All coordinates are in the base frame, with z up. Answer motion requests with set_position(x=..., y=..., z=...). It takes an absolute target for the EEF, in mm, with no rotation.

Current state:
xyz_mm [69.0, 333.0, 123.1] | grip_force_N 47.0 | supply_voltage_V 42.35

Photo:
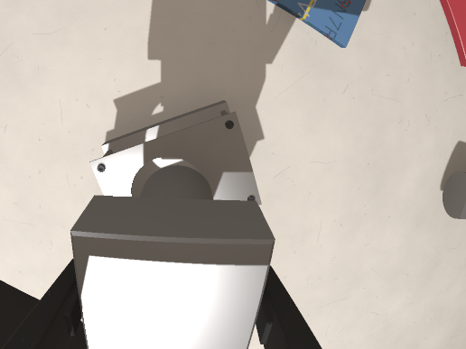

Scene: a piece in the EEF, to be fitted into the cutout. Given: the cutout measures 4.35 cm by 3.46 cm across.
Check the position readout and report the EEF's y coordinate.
333.0 mm
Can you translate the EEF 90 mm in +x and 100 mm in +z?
set_position(x=159.0, y=333.0, z=223.1)
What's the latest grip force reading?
47.0 N
